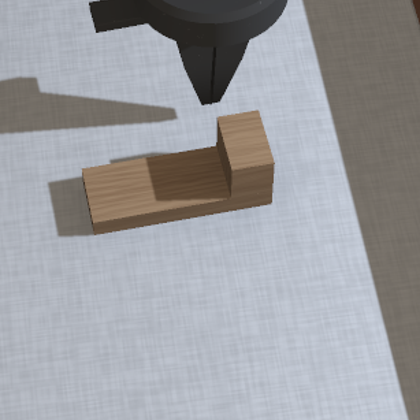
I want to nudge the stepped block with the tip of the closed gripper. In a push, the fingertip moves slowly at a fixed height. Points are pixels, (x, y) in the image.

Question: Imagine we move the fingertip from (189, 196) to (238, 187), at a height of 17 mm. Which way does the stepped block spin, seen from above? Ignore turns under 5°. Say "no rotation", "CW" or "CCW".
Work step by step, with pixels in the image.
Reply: In the image, it goes mostly right.
The center of mass is at (199, 175). Projected to the push's height, it's at (199, 170).
The push's line passes below the center of mass.
Pushing right, below the center of mass, turns it counterclockwise.
Answer: CCW
